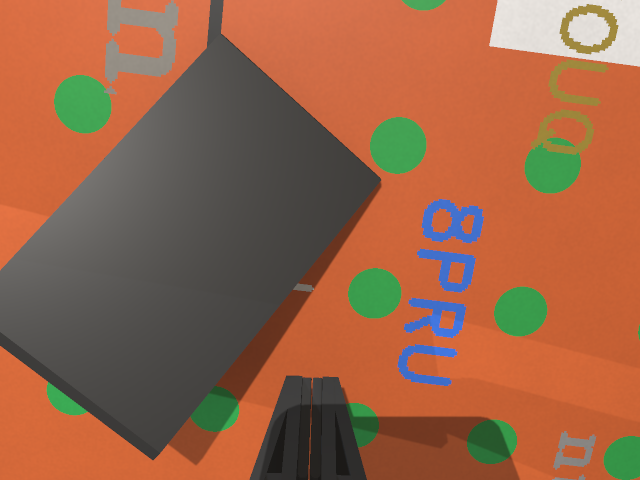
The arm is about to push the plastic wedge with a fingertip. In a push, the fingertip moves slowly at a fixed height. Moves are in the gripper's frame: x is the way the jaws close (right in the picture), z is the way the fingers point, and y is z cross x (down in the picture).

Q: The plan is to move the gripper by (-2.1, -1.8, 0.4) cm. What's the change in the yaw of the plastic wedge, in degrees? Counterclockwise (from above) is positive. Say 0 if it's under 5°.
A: 0
